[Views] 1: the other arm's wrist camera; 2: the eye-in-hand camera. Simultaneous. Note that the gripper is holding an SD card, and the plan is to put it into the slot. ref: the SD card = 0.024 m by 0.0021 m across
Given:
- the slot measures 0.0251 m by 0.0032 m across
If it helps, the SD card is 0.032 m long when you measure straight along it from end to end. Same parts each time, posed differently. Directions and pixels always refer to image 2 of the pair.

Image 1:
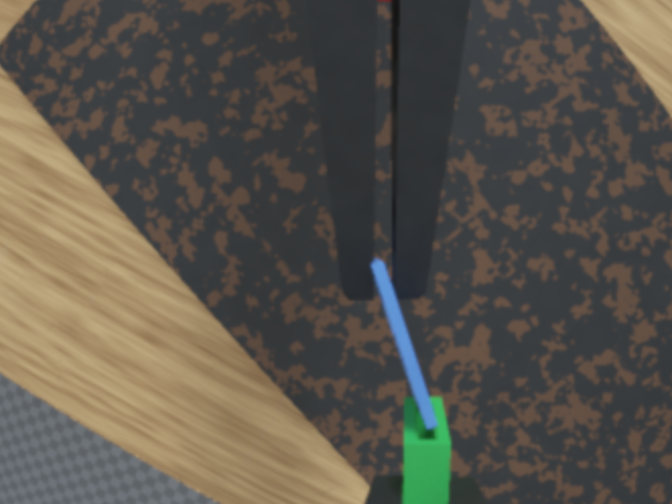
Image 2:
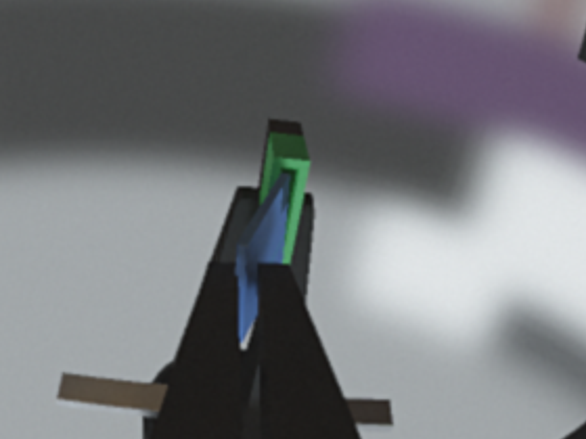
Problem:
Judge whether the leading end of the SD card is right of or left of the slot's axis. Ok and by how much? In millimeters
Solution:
0.0 mm
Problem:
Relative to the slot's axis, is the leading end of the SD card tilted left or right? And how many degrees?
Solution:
right, 18°
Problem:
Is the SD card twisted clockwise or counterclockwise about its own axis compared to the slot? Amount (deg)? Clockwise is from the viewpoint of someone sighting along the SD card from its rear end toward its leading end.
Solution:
counterclockwise, 5°
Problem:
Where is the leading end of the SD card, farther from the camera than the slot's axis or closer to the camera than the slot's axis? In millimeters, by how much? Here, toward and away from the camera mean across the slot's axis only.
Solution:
closer, 0.2 mm
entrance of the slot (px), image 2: (281, 216)
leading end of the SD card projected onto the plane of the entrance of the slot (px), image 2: (281, 215)
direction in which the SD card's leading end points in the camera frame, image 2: [0.34, -0.44, 0.83]

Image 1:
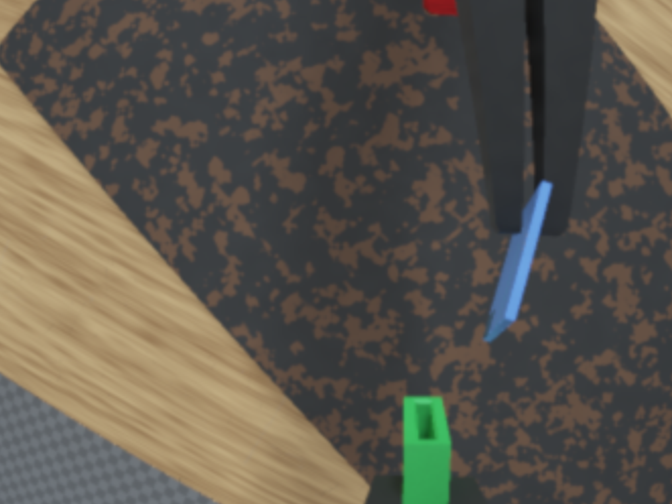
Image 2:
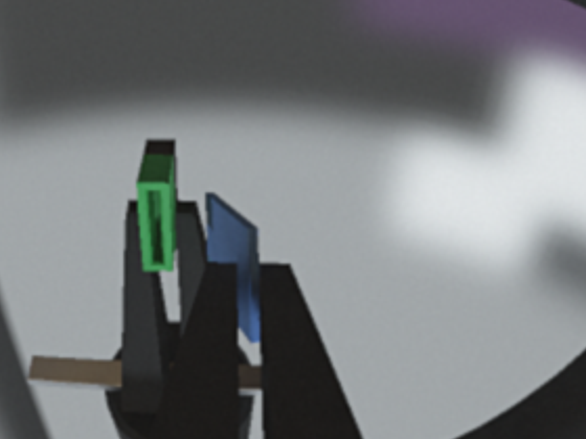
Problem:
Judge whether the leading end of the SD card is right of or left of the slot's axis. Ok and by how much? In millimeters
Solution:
right, 14.4 mm
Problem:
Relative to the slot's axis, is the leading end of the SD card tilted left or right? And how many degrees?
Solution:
left, 14°
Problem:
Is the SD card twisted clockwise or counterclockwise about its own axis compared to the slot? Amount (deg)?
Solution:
0°
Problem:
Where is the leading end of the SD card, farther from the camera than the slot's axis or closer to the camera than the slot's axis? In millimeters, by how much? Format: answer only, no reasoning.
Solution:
closer, 11.7 mm
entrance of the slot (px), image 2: (155, 229)
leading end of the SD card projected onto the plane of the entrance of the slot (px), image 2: (213, 200)
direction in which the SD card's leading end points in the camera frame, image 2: [-0.27, -0.22, 0.94]

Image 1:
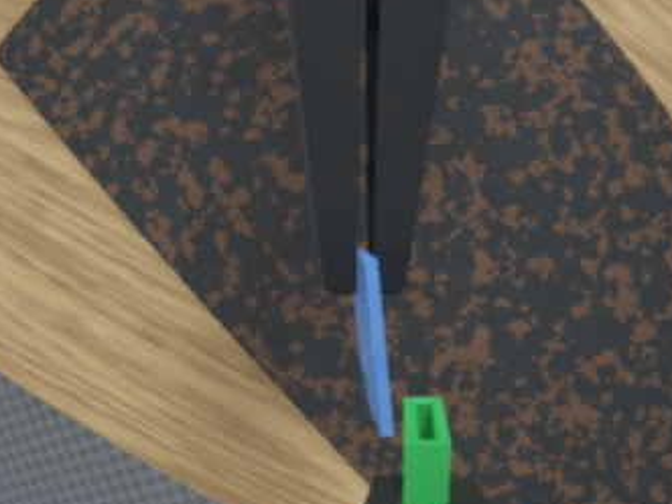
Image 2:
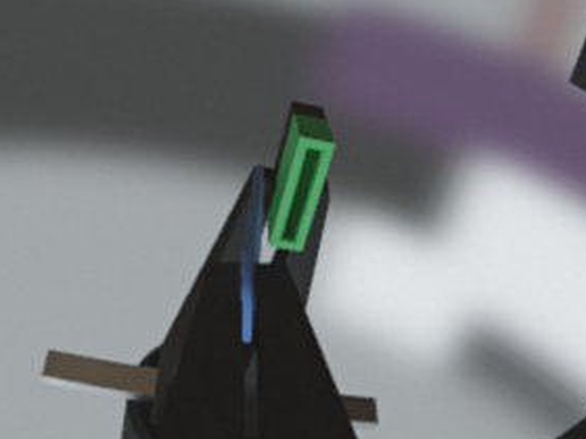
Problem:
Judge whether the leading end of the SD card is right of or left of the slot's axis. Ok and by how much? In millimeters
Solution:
left, 10.4 mm
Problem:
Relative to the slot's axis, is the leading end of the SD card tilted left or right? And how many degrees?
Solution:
right, 7°
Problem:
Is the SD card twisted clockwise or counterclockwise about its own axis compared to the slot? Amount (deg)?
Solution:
counterclockwise, 11°
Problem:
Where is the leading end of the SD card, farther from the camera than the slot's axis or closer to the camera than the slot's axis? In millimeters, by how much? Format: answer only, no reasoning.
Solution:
farther, 0.5 mm
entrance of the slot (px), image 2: (300, 197)
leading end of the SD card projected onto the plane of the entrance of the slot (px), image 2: (258, 204)
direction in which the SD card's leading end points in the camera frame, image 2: [0.13, -0.54, 0.83]

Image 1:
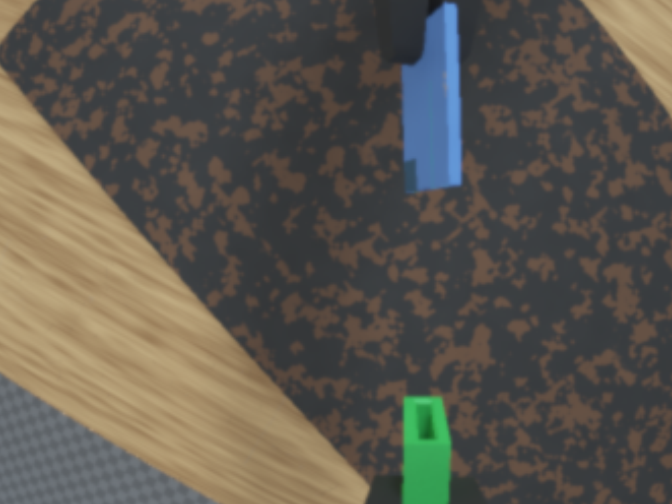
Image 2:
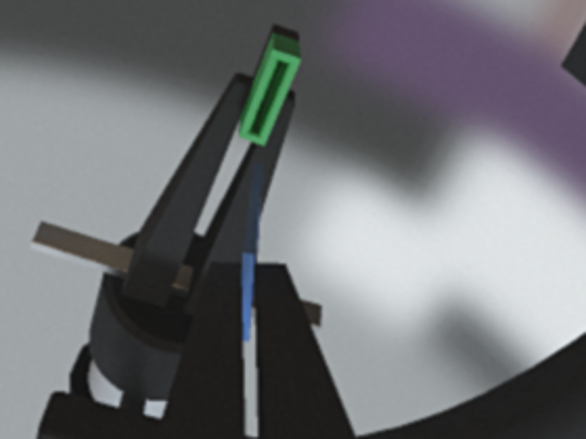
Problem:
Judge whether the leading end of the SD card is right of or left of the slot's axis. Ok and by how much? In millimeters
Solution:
left, 1.9 mm
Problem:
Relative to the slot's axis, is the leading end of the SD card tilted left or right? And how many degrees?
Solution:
right, 1°
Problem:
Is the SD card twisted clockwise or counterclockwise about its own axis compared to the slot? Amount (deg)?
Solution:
counterclockwise, 18°
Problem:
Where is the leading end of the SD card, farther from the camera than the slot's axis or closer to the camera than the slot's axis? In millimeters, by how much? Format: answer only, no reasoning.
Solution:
farther, 5.8 mm
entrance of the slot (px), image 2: (268, 99)
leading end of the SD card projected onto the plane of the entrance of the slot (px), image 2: (261, 116)
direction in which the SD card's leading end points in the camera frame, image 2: [0.11, -0.56, 0.82]

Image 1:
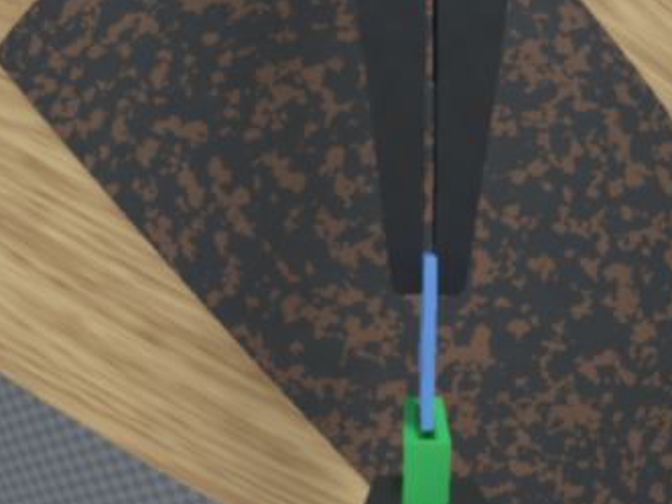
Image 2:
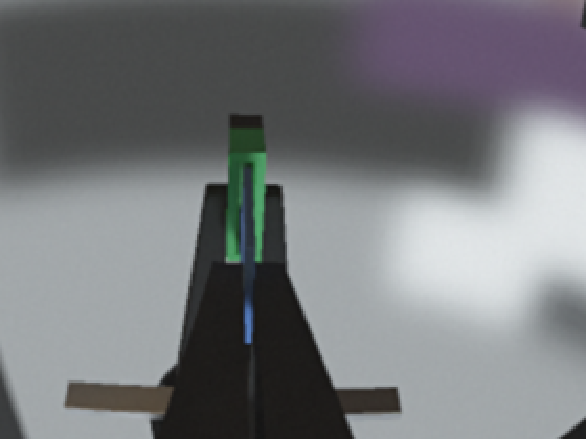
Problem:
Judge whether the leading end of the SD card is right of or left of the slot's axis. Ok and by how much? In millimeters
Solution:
0.0 mm
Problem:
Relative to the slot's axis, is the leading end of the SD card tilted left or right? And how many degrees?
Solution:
0°
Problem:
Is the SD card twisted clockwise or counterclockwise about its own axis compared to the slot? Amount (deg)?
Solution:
0°
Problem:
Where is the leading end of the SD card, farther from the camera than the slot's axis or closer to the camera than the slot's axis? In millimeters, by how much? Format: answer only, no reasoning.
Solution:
0.0 mm
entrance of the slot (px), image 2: (245, 210)
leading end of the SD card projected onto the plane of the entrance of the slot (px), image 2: (245, 210)
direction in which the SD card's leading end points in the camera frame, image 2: [0.02, -0.50, 0.87]

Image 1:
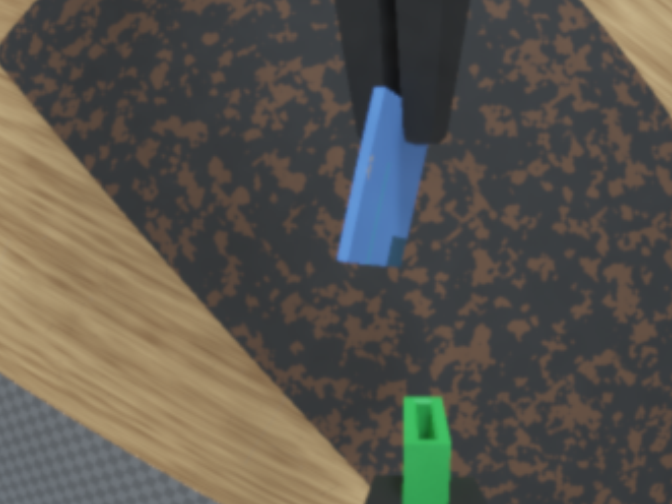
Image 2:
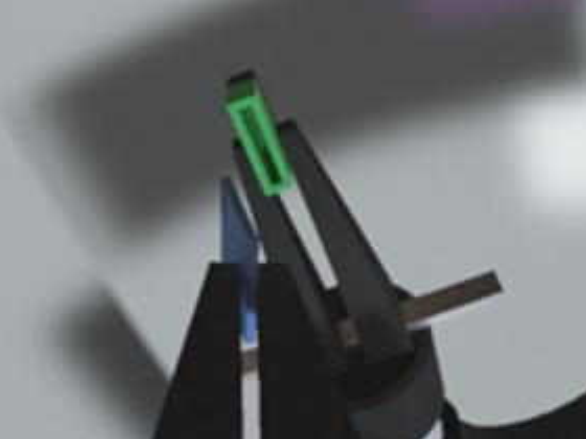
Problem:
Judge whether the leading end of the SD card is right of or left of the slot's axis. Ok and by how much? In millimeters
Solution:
left, 10.0 mm
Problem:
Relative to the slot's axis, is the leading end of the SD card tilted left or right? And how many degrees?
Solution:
left, 10°
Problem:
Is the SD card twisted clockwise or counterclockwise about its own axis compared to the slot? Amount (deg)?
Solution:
clockwise, 23°
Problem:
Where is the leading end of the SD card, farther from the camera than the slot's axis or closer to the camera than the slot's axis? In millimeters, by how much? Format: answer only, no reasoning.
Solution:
farther, 4.5 mm
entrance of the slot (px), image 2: (261, 147)
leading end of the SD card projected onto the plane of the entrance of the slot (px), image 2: (226, 163)
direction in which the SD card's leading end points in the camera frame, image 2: [-0.15, -0.40, 0.90]
